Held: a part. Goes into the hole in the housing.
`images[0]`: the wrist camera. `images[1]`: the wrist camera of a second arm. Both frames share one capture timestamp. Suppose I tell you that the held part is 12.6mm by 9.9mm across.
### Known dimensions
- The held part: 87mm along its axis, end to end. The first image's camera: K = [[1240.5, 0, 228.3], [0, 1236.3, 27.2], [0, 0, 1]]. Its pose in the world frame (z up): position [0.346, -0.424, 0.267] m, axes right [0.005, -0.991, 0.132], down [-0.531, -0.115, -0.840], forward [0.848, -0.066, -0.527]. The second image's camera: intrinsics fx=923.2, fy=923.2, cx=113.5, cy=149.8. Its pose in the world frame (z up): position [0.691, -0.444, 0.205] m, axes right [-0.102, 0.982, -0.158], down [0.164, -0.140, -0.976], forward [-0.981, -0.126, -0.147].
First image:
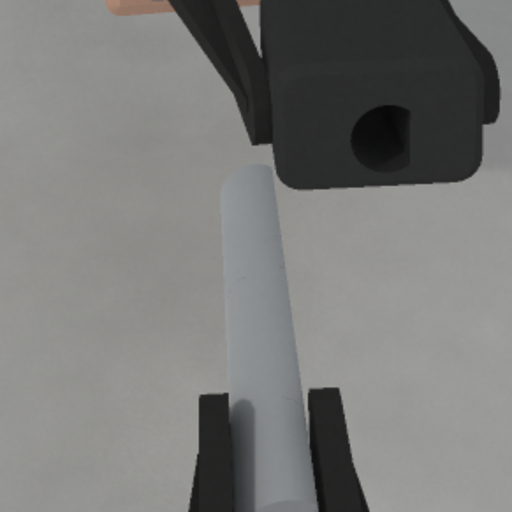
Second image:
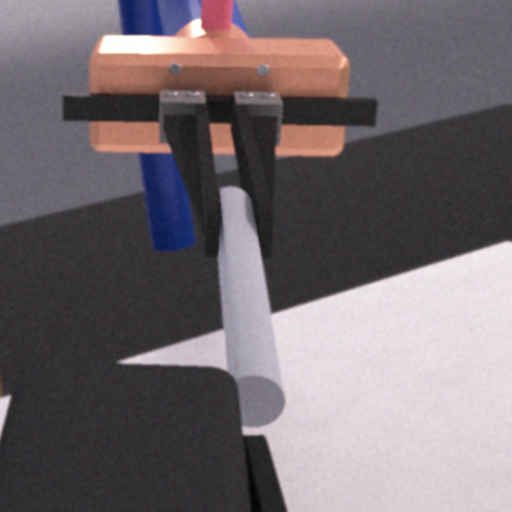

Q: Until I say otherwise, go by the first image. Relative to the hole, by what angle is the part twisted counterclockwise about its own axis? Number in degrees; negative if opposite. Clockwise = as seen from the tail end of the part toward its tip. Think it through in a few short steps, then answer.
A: Across its tip, its midline runs from (228, 199) to (282, 192)
Matched to the hole, that would run from (228, 197) to (282, 194)
So it's rolled about 5° counterclockwise
Final answer: 5

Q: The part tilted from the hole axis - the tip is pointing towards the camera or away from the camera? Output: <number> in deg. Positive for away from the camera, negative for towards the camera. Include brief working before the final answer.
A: If it were straight, the part would be seen about 27° from end-on
It's seen about 27° from end-on
Its tail end leans 27 - 27 = 0°
Final answer: 0

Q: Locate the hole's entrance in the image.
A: (387, 139)

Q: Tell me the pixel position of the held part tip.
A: (255, 195)

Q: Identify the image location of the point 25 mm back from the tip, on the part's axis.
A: (262, 266)

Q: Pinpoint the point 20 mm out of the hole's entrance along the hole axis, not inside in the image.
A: (404, 186)

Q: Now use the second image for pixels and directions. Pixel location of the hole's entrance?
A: (118, 426)

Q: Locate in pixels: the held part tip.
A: (253, 401)

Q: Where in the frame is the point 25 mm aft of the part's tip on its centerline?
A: (244, 330)

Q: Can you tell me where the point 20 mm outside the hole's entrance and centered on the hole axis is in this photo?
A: (124, 362)

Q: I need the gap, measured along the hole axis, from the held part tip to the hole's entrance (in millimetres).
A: 13.4

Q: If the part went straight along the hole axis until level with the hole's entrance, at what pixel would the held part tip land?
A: (258, 448)

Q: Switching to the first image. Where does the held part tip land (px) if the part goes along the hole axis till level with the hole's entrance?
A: (252, 163)
